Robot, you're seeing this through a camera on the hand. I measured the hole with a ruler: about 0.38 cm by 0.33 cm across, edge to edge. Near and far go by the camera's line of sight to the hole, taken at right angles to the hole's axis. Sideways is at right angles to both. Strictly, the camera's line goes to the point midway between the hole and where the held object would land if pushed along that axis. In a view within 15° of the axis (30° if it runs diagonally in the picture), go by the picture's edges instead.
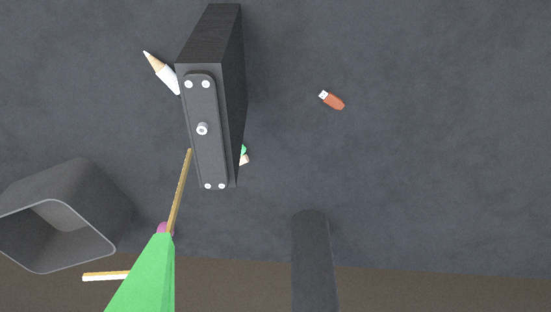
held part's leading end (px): [190, 149]
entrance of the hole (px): [201, 130]
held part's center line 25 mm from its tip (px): [182, 180]
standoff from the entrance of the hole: 29.8 mm
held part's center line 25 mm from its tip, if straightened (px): [180, 181]
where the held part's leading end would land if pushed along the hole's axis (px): [200, 120]
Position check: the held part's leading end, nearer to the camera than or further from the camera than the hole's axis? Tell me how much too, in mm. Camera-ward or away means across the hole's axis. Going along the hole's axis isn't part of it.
7.0 mm nearer
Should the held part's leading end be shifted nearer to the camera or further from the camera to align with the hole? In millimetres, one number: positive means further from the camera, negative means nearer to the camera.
7.0
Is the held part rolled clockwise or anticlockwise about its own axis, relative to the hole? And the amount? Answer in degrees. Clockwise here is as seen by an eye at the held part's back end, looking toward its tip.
Unclear from this view: probably between 33 degrees clockwise and 24 degrees anticlockwise. I'd look again from closer, or from another side.
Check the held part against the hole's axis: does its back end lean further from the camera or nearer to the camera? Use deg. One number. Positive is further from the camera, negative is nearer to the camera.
-2
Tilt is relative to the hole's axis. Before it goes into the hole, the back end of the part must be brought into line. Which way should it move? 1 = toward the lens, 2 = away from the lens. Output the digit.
2
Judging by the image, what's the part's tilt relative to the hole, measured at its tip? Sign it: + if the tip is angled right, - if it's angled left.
-2°
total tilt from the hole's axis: 3 degrees
